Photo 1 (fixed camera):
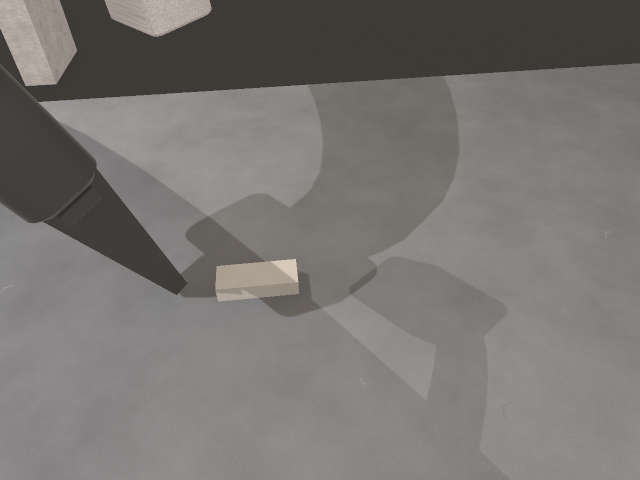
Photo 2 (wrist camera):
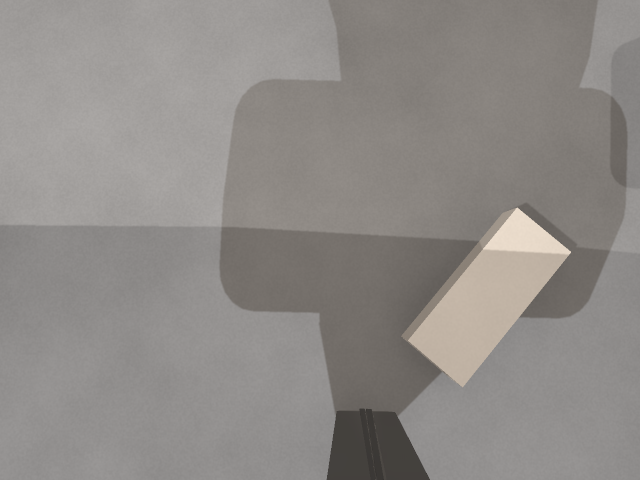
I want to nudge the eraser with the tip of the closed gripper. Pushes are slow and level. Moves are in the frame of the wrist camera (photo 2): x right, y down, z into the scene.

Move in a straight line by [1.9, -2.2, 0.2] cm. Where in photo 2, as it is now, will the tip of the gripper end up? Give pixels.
[430, 343]

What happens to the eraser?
It slides along with almost no turn.
